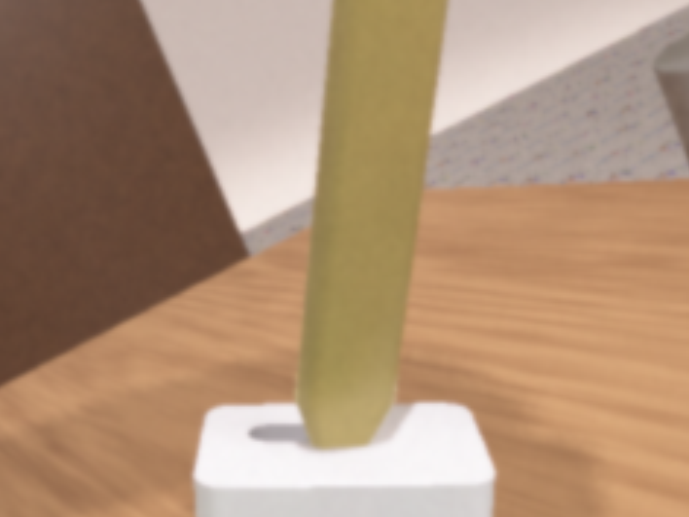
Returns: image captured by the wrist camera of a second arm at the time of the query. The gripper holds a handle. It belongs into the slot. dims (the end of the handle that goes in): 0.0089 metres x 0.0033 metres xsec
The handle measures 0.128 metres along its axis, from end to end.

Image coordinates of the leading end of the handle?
[340, 443]

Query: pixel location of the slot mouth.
[305, 432]

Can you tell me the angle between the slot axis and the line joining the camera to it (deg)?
69

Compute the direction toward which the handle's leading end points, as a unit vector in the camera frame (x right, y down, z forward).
[-0.10, 0.89, 0.43]

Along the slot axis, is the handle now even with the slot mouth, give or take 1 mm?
yes

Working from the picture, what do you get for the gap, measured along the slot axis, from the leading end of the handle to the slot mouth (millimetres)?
0

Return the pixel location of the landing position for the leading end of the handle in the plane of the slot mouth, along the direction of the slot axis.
[340, 447]

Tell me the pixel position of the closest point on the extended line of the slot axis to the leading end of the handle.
[305, 428]

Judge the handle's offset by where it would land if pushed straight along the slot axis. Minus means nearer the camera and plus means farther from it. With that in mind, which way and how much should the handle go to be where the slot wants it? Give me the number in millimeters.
+4 mm

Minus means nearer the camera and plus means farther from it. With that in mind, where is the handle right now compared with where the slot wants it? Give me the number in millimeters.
-4 mm

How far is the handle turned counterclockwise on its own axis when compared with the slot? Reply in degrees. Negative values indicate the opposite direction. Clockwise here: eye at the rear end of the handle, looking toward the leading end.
18

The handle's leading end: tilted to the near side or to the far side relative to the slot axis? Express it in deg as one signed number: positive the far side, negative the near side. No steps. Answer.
3

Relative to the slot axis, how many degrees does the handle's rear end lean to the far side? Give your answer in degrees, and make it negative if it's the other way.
-3

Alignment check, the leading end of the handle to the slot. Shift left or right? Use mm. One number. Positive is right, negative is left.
-3

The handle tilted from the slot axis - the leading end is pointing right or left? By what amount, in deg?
6° left

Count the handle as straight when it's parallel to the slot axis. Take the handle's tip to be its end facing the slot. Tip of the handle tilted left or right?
Left
